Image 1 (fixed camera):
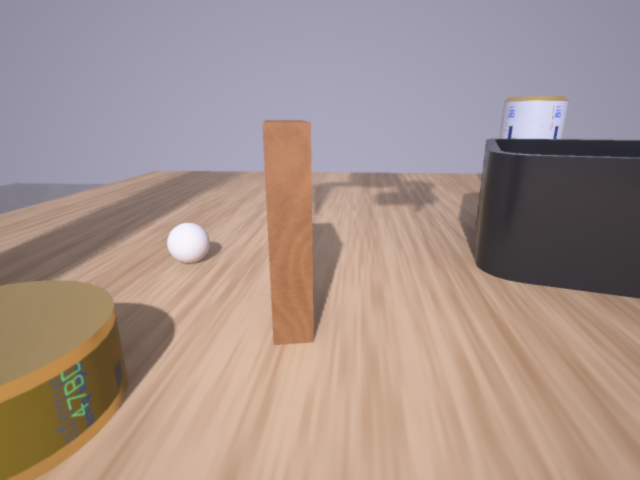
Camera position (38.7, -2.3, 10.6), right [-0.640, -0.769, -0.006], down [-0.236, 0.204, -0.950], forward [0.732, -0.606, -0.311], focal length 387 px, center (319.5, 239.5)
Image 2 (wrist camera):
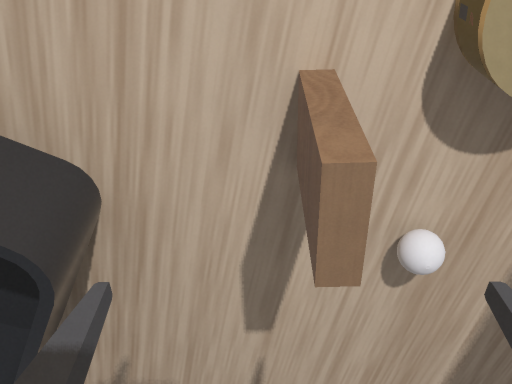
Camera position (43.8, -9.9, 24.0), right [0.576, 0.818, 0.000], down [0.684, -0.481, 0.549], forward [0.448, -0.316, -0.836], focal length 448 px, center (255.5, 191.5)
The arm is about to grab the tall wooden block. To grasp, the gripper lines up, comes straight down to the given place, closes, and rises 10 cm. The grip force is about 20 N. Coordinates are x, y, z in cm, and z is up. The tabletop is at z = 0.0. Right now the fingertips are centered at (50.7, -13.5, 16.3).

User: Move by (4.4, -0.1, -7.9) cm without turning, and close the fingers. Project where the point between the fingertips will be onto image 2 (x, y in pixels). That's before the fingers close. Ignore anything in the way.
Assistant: (335, 215)

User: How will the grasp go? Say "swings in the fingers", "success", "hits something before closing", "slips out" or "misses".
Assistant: success
